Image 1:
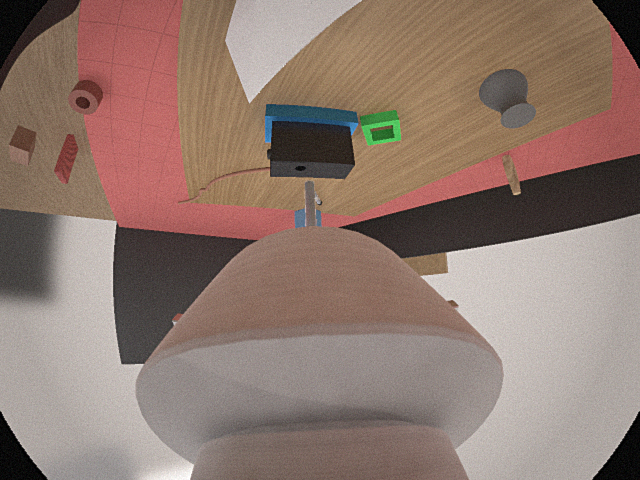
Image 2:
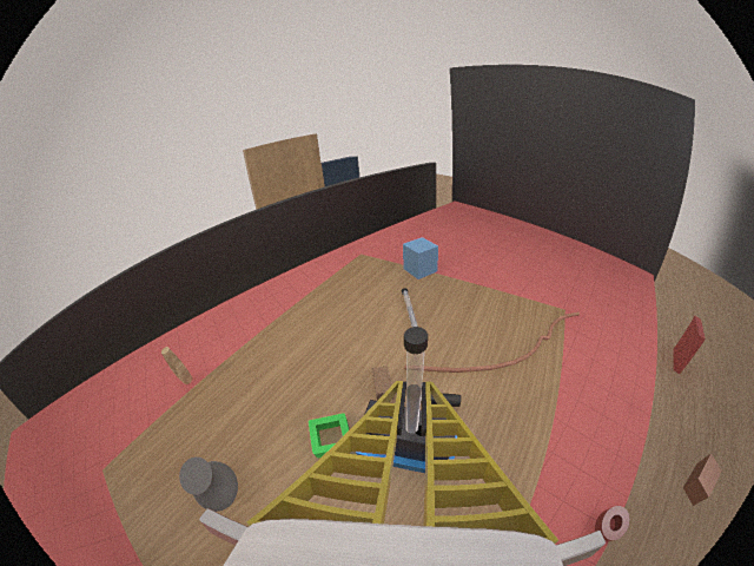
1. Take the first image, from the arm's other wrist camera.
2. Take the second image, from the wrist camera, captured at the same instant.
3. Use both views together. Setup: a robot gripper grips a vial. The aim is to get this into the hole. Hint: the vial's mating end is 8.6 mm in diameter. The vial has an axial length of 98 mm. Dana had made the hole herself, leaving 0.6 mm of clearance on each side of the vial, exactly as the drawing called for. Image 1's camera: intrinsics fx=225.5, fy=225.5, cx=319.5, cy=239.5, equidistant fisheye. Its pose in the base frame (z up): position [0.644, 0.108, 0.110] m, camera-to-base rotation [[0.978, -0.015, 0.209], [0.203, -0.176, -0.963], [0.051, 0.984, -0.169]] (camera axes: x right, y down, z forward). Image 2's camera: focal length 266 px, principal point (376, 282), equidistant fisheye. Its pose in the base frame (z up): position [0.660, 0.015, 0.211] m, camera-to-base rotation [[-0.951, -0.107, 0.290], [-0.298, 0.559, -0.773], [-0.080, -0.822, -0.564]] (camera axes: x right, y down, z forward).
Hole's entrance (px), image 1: (300, 168)
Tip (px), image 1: (309, 181)
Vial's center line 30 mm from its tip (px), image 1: (310, 215)
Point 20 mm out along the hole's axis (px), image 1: (301, 188)
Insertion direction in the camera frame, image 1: [-0.05, -0.98, 0.17]
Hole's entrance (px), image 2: (421, 430)
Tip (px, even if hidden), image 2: (411, 428)
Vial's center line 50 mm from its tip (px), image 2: (413, 393)
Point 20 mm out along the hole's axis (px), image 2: (422, 419)
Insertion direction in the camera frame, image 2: [0.08, 0.82, 0.56]
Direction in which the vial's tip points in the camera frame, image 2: [0.08, 0.82, 0.56]
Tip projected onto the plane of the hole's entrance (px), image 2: (411, 436)
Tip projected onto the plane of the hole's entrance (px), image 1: (308, 165)

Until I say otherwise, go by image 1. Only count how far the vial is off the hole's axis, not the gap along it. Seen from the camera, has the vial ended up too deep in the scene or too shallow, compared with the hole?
Too shallow

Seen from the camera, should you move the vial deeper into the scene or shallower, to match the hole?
Deeper
